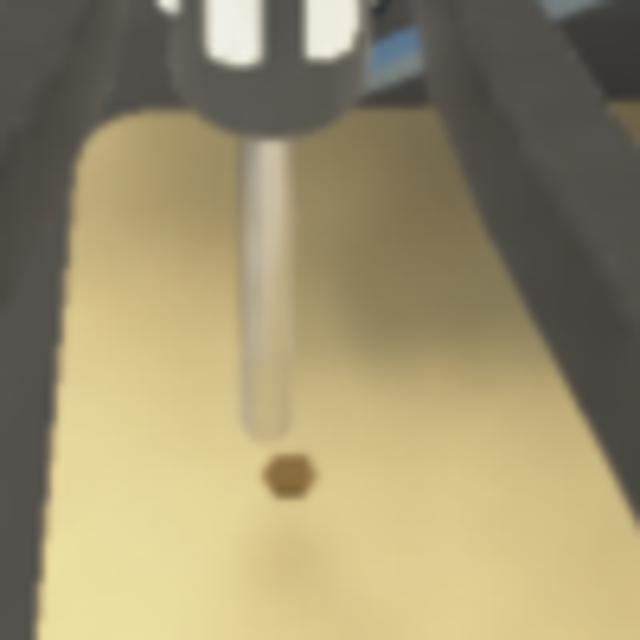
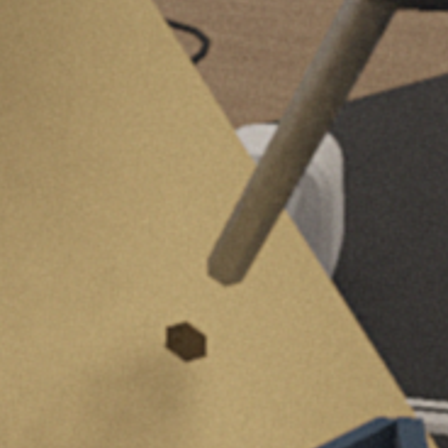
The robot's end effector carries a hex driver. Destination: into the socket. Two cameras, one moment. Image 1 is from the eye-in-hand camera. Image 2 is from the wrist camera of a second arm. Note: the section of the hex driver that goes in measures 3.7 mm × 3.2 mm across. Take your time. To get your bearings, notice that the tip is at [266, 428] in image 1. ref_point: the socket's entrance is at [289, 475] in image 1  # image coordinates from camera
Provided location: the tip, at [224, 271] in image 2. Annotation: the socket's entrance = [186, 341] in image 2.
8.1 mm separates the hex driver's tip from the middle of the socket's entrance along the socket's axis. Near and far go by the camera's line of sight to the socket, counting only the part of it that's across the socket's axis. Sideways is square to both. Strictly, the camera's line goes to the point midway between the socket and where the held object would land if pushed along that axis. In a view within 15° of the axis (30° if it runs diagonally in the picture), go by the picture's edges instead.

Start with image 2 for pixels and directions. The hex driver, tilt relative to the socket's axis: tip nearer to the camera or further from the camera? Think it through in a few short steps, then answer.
Tip at [224, 271]
30 mm back along its center line: [357, 29]
If it were straight, that would be at [372, 27]
The difference has a component of 9.7 px nearer to the camera
At about 8.41 px/mm, that's 9.7 / 8.41 = 1.2 mm
Its rear end leans asin(1.2 / 30) = 2° that way, so its tip points further from the camera
Answer: Further
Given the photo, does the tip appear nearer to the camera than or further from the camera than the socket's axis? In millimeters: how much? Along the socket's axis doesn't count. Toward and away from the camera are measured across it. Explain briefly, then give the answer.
Image 2: tip at [224, 271], socket at [186, 341]
Image 1: tip at [266, 428], socket at [289, 475]
Let g be the gap along the axis, d the offset away from image 2's camera, and s the offset to the right in image 2
s ≈ -0.4 mm
In image 2 it looks 6.7 mm out along the axis: 0.65 g + 0.76 d = 6.7
In image 1 it looks 3.4 mm out along the axis: 0.57 g - 0.44 d + 0.7 s = 3.4
Solving: g = 8.0 mm, d = 2.0 mm
Answer: 2.0 mm further
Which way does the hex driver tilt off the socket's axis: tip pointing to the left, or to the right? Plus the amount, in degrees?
2 degrees right
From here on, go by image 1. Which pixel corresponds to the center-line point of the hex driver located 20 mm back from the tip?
[268, 252]
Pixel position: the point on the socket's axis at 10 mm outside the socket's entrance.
[284, 395]
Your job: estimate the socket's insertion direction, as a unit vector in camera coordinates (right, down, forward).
[0.07, 0.73, 0.68]
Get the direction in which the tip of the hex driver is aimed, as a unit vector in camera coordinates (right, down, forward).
[0.02, 0.73, 0.69]
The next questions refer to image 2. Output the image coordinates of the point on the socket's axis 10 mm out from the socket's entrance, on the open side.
[226, 275]
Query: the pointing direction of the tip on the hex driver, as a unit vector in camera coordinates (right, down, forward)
[-0.36, 0.58, 0.73]
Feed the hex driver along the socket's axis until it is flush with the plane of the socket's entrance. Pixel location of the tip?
[191, 325]
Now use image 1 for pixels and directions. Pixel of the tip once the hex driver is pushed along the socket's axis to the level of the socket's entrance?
[270, 492]
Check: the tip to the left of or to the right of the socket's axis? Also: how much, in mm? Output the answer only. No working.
1.5 mm left
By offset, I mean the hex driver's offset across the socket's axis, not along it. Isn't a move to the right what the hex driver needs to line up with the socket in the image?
Yes
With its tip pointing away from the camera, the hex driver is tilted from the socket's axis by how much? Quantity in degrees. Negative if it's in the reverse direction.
0
